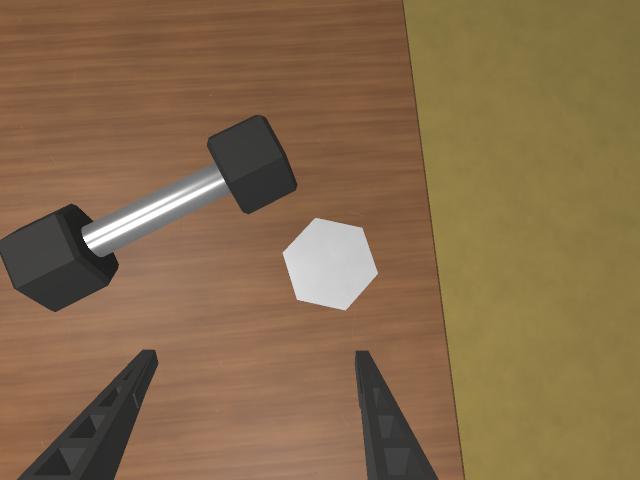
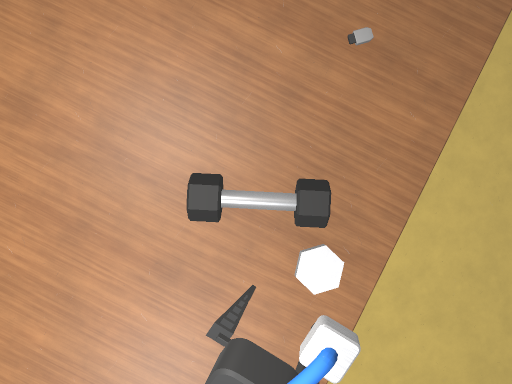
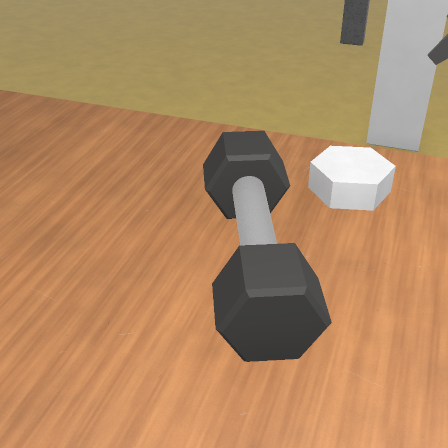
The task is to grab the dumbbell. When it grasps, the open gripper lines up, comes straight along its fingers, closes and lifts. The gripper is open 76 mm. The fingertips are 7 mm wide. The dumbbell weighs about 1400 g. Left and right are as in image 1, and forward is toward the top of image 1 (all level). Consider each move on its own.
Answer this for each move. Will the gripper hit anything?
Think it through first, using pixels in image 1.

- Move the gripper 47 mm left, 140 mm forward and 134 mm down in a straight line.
Path of the gripper's tip: (256, 356) to (224, 148)
Height above the table: 144 mm to 10 mm
After 152 mm, a finger hits the dumbbell at (284, 172).
Answer: Yes

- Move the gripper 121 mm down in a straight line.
Path of the gripper's tip: (256, 356) to (280, 336)
Height above the table: 144 mm to 23 mm
Nothing is in the way.
Answer: No

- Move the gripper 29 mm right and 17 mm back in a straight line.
Path of the gripper's tip: (256, 356) to (331, 404)
Height above the table: 144 mm to 144 mm
Nothing is in the way.
Answer: No
